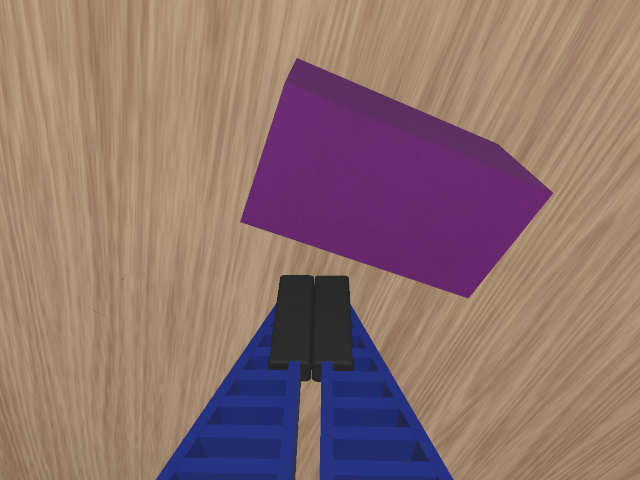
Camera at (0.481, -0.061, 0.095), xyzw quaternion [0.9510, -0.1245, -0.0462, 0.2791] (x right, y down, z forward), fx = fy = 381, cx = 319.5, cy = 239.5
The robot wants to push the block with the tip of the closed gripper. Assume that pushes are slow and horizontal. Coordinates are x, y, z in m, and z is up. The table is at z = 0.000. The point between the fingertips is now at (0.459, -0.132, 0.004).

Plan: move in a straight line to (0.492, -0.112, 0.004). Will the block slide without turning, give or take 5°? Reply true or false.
false

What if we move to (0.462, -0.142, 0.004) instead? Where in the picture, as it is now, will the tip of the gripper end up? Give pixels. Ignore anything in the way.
(333, 305)

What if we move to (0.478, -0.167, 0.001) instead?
(394, 341)

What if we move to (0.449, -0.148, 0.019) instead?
(294, 363)

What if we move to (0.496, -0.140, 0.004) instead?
(440, 279)
